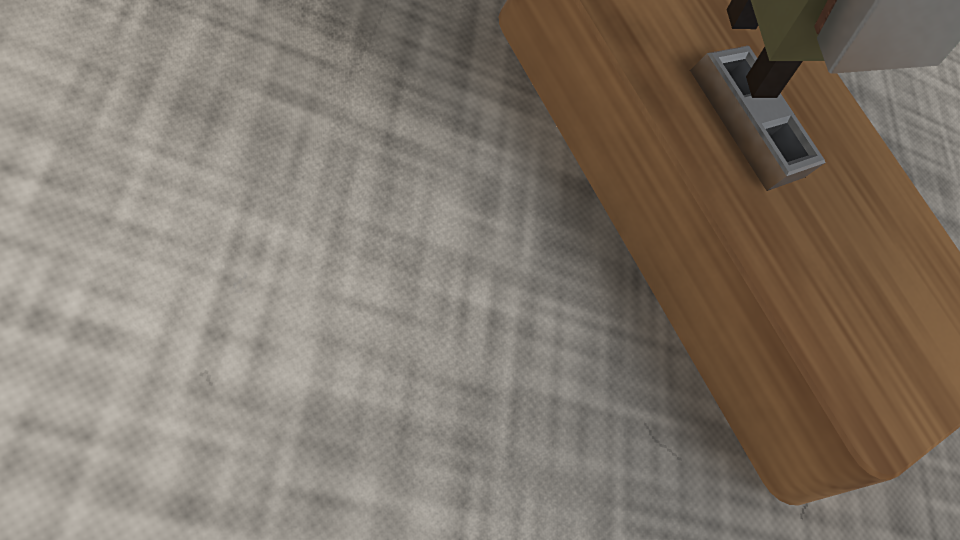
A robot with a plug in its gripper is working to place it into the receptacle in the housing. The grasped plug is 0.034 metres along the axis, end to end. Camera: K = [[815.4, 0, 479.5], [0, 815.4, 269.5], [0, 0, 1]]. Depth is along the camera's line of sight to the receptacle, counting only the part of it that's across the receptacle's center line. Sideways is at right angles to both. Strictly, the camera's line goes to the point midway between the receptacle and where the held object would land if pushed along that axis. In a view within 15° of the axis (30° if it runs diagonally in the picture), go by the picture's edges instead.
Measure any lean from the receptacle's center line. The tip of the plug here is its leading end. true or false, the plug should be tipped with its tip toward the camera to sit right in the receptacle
true
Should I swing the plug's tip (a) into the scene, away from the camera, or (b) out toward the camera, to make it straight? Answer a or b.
b
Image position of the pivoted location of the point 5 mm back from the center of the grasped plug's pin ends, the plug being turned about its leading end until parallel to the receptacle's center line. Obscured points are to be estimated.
(776, 28)
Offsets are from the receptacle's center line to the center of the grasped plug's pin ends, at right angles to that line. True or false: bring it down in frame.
True
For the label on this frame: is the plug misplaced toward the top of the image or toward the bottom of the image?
Top
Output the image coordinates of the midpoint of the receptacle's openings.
(768, 106)
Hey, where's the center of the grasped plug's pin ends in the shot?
(751, 52)
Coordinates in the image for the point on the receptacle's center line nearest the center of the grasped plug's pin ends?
(802, 77)
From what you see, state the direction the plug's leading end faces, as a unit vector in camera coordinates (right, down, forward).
[-0.12, 0.44, 0.89]
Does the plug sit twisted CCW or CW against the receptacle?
It sits twisted 24° CW.
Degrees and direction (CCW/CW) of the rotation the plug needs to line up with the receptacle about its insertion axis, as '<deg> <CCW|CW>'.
24 CCW
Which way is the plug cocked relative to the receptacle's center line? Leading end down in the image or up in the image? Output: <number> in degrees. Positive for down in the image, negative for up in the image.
+11
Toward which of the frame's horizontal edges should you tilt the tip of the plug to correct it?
Toward the top edge
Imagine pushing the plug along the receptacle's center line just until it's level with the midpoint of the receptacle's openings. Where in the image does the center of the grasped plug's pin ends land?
(718, 83)
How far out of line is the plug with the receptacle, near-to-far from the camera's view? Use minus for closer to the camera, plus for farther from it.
-5.2 mm
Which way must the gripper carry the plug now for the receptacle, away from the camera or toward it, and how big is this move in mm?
Away from the camera, 5.2 mm.
